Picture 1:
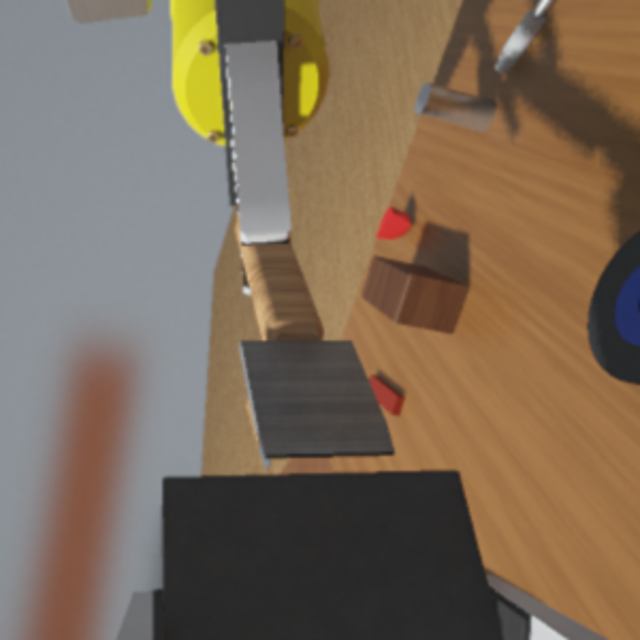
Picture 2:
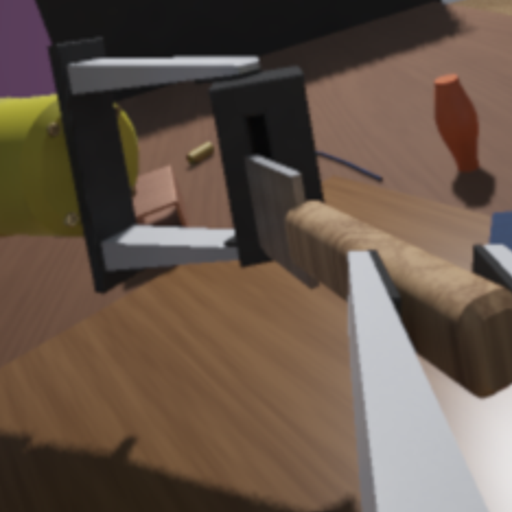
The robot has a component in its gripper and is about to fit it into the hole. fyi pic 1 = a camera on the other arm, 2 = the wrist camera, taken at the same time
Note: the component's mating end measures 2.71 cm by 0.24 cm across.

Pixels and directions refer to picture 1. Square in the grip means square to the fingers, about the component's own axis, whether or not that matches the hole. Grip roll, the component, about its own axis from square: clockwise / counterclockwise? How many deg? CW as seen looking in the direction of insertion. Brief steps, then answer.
Across its tip, its midline runs from [265, 456] to [394, 454]
Square in the fingers, that would run from [264, 465] to [396, 445]
So it's rolled about 10° counterclockwise
Answer: 10 deg counterclockwise
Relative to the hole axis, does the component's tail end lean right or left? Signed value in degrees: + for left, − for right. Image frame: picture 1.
6
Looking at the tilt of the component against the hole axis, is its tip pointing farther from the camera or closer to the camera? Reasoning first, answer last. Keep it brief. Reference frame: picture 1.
Tip at [330, 455]
50 mm back along its center line: [286, 313]
If it were straight, that would be at [299, 256]
The difference has a component of 43.0 px farther from the camera
At about 2.6 px/mm, that's 43.0 / 2.6 = 16.5 mm
Its tail end leans asin(16.5 / 50) = 19° that way, so its tip points closer to the camera
Answer: closer
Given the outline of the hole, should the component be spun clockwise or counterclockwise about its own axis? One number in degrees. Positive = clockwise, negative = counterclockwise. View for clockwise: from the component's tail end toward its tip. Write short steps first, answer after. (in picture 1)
Across its tip, its midline runs from [265, 456] to [394, 454]
Matched to the hole, that would run from [265, 457] to [394, 453]
So it's rolled about 0°
Answer: 0
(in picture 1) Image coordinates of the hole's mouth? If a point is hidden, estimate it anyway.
[291, 495]
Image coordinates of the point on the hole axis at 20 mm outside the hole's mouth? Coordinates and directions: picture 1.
[280, 403]
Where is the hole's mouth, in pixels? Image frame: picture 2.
[263, 166]
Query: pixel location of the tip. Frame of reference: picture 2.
[254, 200]
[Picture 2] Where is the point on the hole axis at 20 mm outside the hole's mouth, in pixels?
[263, 184]
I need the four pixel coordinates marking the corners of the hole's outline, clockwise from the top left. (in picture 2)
[245, 117], [264, 114], [281, 214], [263, 218]
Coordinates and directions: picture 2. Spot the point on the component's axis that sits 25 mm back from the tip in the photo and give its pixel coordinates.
[287, 220]
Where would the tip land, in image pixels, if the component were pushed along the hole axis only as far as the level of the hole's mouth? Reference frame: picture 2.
[254, 194]
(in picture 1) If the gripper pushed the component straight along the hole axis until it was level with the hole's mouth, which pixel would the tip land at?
[335, 486]
